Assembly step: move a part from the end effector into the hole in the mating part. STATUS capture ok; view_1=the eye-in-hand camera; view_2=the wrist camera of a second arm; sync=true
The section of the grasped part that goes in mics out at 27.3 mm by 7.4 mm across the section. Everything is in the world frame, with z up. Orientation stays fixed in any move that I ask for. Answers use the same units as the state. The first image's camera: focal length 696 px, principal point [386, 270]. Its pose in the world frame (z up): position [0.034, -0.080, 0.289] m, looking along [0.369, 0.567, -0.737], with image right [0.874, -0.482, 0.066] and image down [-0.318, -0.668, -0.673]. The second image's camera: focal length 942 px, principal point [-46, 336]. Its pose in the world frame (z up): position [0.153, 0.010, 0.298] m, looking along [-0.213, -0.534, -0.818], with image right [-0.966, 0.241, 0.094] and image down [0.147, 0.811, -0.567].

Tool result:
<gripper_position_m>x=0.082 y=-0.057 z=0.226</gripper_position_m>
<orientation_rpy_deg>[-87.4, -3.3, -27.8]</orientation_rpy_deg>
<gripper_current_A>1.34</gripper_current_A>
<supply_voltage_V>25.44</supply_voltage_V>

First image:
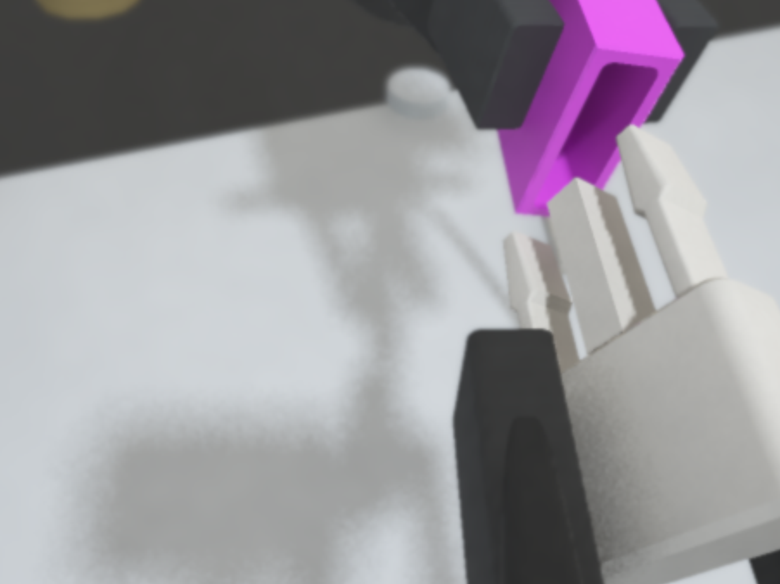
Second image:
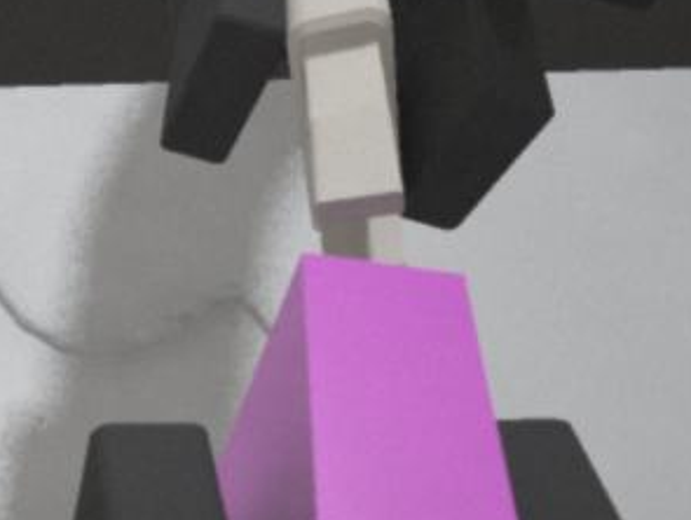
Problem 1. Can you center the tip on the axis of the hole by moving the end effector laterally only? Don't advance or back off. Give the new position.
x=0.086 y=-0.059 z=0.225
